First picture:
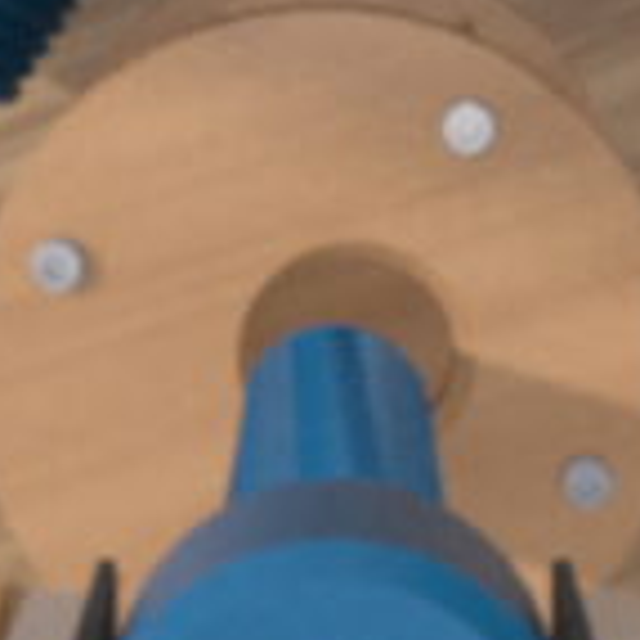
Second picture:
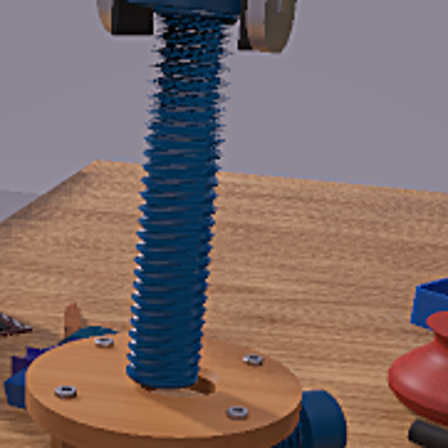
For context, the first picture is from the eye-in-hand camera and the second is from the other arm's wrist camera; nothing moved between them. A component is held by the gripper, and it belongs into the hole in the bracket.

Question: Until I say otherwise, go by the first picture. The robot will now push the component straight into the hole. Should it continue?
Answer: No. Tilt the component's rear end 3° farther from the camera, pivoting on its tip. Shift the component 1.9 mm right and 5.5 mm closer to the camera. Then slide it straight in.
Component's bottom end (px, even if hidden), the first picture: (335, 414)
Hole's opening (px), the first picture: (356, 359)
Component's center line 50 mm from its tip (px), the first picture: (334, 547)
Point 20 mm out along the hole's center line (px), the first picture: (354, 413)
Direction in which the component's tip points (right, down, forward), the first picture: [0.00, -0.17, 0.99]
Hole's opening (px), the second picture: (178, 379)
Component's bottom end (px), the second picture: (162, 377)
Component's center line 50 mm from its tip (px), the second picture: (180, 183)
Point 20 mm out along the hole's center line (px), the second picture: (182, 307)
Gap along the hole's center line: 1.8 mm
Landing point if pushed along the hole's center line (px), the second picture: (161, 383)
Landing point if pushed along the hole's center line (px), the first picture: (335, 409)
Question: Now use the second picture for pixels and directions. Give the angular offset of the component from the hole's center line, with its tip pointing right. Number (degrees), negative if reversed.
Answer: -2
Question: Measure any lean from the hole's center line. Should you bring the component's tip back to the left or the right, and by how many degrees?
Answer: The right, 2°
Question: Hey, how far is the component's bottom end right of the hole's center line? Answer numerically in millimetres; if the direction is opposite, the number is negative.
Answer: -4.5
